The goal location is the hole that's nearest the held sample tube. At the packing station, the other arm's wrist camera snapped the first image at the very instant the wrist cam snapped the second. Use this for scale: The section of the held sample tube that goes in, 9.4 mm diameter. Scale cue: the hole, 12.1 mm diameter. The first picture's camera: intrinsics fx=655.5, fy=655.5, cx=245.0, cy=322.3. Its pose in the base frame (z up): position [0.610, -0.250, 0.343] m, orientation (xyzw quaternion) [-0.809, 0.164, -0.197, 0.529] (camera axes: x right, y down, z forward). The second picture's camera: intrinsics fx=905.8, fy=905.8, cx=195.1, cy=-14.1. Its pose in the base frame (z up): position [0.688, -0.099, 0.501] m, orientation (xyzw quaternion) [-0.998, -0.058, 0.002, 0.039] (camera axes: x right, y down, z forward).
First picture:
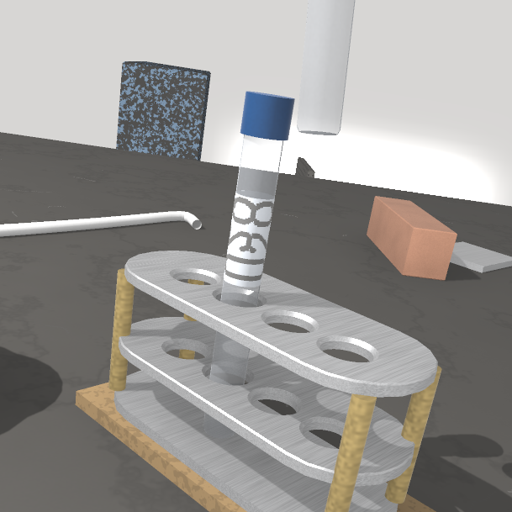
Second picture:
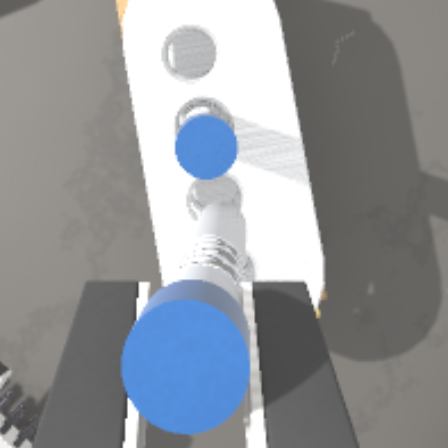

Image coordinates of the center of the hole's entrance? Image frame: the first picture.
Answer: [289, 321]
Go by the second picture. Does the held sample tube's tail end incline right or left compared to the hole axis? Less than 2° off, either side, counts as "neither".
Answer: left
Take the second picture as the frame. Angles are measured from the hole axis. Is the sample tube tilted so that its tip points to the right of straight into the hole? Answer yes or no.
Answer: yes
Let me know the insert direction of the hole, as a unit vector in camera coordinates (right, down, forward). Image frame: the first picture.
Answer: [-0.15, 0.92, 0.36]
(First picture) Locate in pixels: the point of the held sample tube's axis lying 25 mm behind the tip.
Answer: [331, 5]
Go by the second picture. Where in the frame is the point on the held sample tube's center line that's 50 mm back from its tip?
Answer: [207, 280]
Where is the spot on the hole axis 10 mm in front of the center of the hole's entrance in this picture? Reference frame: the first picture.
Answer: [297, 281]
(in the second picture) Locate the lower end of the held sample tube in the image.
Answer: [221, 226]
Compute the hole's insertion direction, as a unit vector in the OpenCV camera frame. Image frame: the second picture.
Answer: [0.00, 0.08, 1.00]
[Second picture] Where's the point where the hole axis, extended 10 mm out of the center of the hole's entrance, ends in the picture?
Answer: [217, 207]
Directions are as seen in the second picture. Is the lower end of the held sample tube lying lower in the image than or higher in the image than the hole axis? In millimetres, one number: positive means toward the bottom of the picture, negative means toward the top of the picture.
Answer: -1.9
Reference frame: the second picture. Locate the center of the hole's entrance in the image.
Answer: [216, 200]
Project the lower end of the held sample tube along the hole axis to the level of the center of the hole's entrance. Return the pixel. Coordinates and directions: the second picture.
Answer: [216, 192]
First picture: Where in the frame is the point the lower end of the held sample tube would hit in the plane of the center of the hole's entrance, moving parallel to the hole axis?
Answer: [284, 318]
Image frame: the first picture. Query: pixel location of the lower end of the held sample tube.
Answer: [318, 133]
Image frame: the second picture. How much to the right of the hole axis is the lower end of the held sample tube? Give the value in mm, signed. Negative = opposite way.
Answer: -0.1
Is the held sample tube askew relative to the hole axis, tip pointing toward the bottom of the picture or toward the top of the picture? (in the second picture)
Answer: down
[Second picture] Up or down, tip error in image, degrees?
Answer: Down 3°
